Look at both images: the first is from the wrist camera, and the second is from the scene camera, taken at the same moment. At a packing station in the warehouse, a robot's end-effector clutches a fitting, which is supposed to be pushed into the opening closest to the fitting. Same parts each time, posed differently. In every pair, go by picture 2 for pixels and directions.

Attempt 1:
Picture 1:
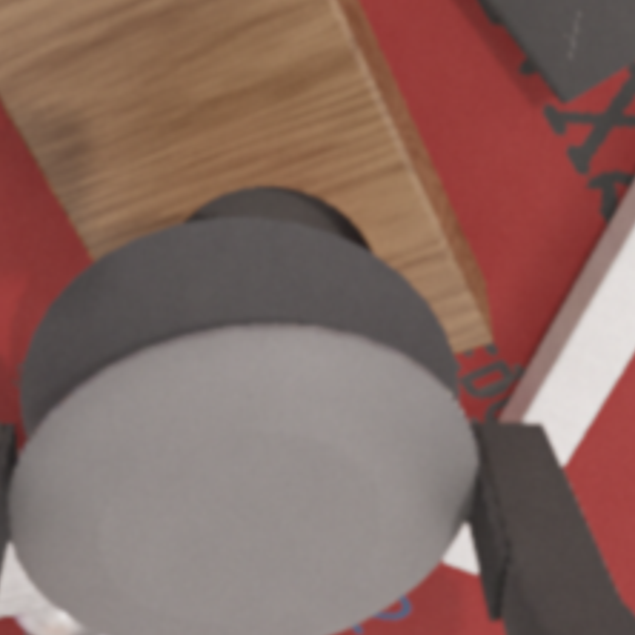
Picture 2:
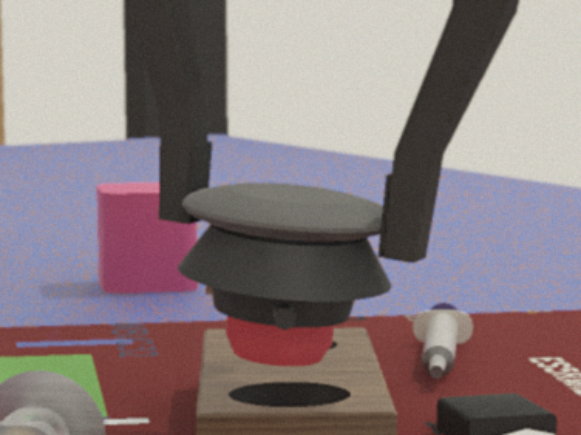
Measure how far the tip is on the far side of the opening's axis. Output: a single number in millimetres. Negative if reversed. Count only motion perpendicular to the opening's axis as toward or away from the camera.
2
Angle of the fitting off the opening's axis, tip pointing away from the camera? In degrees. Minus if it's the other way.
3
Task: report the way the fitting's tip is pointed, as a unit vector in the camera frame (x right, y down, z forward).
[-0.08, 0.97, 0.22]

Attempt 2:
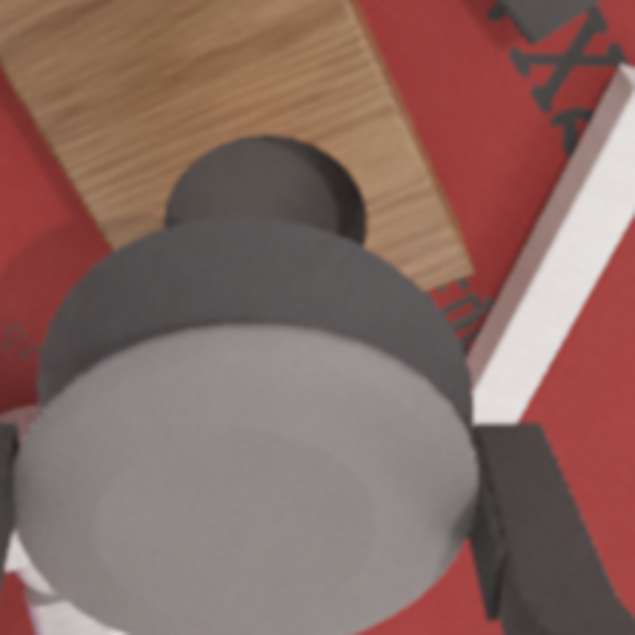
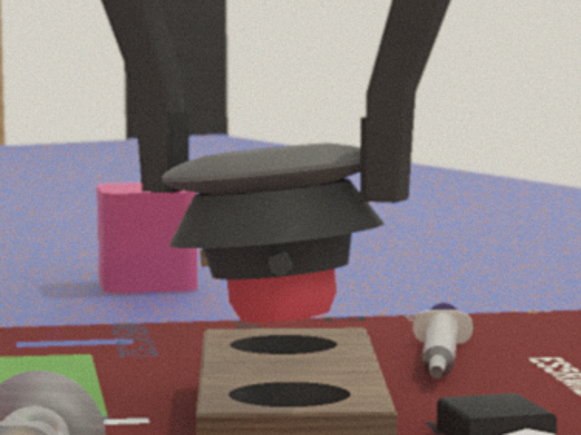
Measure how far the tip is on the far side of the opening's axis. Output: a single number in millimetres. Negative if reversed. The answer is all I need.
-2
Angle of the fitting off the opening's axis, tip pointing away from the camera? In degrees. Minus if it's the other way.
-3
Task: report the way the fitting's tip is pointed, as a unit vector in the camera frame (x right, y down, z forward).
[0.10, 0.99, 0.11]
